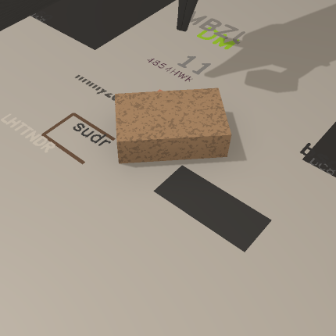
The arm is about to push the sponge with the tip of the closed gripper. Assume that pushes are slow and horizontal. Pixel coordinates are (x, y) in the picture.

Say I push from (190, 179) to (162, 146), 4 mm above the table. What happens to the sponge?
It slides, and turns clockwise by about 15° (seen from above).
